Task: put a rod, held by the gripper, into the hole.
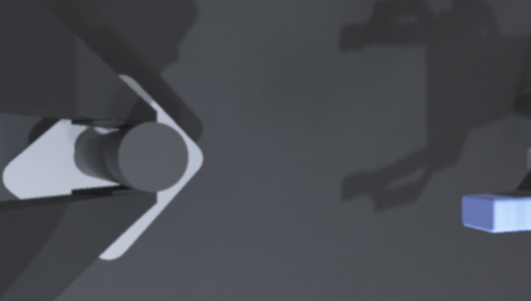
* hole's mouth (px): (97, 147)
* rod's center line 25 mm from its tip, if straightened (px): (108, 157)
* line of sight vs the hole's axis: 10°
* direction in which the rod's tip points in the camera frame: [-0.58, 0.00, 0.82]
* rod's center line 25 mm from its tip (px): (108, 157)
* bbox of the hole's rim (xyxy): [74, 127, 119, 168]
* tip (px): (96, 157)
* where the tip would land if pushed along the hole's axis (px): (92, 157)
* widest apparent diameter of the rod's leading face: 44 px
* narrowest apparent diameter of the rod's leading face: 40 px

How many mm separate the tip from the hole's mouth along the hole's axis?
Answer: Unclear from nearly end-on: roughly 4 to 24 mm. A side view would settle it.
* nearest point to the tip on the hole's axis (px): (102, 147)

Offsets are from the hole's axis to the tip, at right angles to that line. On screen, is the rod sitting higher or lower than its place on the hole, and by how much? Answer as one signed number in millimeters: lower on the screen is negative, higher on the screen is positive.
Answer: -4.2 mm
